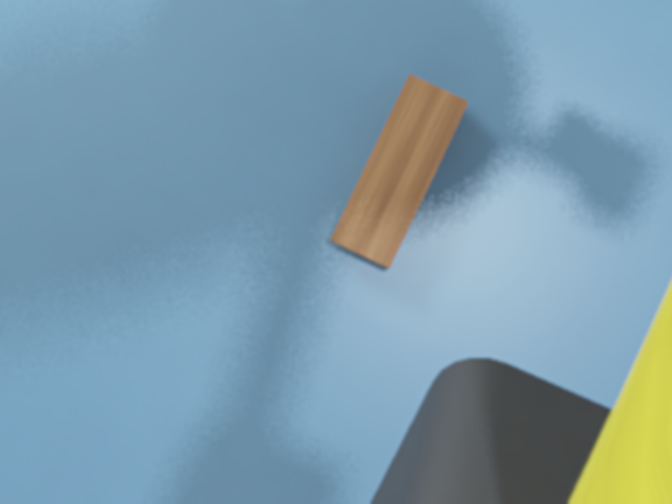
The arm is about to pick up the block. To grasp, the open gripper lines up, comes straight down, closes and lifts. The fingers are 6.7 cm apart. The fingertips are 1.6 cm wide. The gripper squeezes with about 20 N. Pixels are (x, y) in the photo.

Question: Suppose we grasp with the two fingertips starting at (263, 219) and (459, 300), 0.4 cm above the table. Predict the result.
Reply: It's held firmly, and lifts cleanly.
